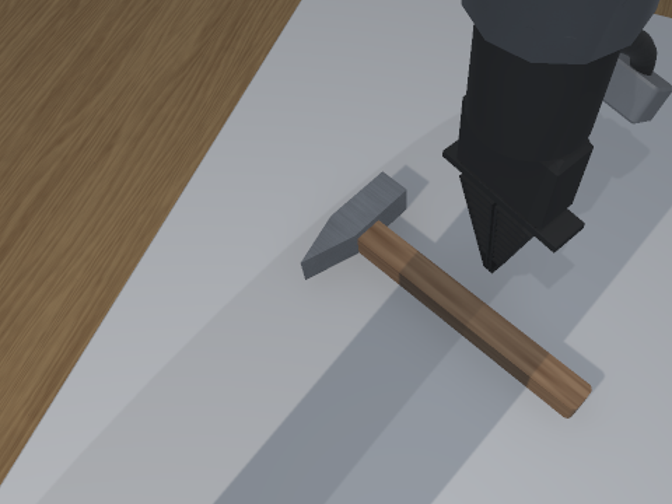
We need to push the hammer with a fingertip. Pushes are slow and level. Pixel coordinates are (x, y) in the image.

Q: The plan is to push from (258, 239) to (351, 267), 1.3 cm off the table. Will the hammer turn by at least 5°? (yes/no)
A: yes
